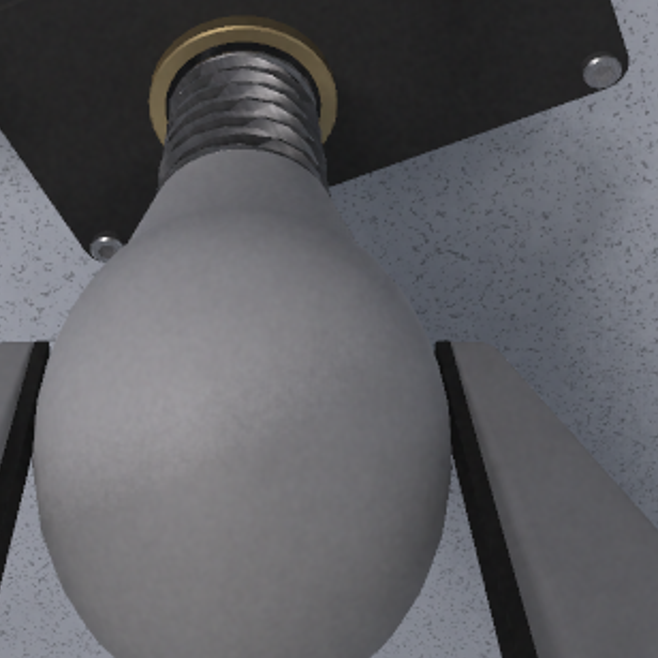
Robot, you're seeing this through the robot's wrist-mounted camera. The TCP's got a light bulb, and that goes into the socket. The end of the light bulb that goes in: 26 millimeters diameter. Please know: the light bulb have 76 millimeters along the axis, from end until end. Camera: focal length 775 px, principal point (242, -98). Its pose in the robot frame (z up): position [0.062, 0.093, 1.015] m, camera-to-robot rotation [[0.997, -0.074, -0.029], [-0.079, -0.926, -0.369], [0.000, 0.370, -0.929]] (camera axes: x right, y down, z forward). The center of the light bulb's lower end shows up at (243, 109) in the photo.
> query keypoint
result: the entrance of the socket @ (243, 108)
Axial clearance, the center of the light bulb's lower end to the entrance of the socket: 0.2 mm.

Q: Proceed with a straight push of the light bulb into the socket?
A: Yes. It's lined up and straight, so slide it straight in.
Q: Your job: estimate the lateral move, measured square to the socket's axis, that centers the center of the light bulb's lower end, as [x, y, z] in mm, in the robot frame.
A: [0.0, 0.1, 0.0]
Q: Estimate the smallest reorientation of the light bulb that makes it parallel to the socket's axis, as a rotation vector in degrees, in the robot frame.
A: [0, 0, 0]
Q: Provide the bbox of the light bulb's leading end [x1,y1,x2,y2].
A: [175, 51, 311, 164]
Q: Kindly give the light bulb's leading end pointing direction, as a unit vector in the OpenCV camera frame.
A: [0.00, -0.37, 0.93]
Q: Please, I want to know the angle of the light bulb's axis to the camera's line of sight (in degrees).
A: 37
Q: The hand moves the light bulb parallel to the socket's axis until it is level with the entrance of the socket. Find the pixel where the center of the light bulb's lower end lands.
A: (243, 109)
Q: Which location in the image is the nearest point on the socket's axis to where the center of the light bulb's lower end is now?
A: (243, 109)
